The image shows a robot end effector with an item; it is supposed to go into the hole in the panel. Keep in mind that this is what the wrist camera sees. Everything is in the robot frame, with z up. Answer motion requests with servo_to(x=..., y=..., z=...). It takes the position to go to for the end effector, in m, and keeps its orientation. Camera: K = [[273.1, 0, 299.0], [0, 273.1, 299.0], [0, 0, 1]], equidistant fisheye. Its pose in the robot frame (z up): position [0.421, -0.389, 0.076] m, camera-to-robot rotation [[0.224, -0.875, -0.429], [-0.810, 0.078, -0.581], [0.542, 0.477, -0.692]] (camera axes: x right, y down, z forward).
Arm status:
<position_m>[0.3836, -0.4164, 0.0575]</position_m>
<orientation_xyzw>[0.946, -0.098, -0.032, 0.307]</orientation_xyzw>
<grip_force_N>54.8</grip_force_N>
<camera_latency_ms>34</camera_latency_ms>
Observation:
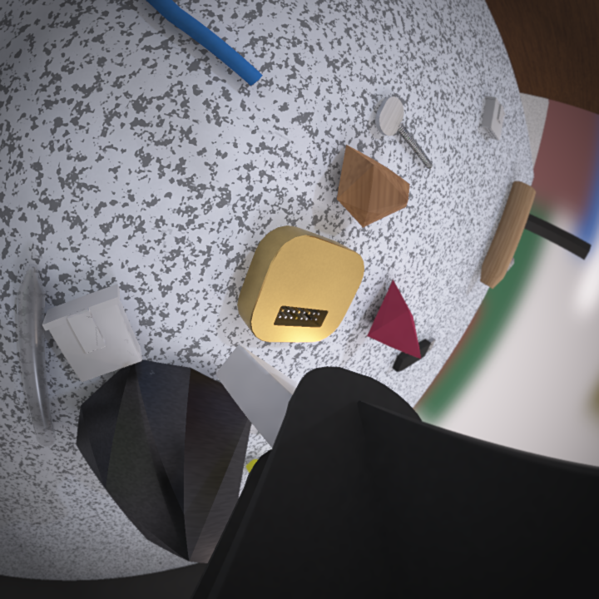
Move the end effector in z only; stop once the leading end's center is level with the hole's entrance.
servo_to(x=0.3836, y=-0.4164, z=0.0273)
